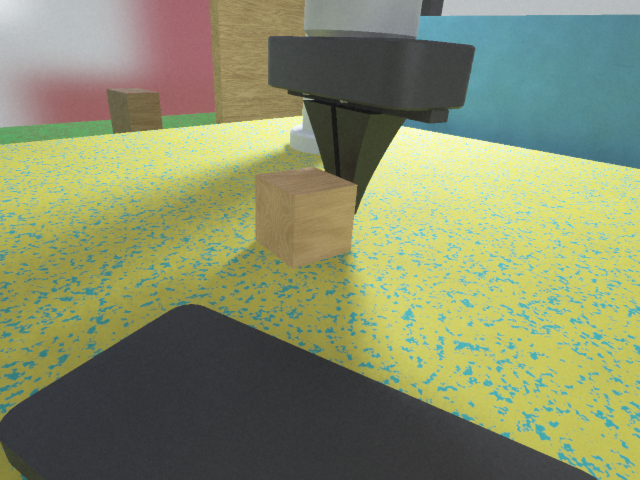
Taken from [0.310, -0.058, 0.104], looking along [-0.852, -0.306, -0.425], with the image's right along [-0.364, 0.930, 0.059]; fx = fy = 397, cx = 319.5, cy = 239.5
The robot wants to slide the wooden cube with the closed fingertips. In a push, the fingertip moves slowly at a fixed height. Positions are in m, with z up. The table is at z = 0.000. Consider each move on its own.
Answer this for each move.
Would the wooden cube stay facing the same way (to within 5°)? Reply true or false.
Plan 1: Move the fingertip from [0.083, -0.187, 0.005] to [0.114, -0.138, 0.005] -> true
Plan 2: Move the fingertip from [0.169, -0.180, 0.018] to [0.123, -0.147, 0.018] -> true
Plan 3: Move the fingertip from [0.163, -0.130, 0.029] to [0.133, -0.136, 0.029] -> true
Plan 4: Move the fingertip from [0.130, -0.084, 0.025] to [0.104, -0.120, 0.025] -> false
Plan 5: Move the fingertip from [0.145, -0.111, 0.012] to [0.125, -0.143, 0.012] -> false
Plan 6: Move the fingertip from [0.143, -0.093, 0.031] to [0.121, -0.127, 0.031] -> true
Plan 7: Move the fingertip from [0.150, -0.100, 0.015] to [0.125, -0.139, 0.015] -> false
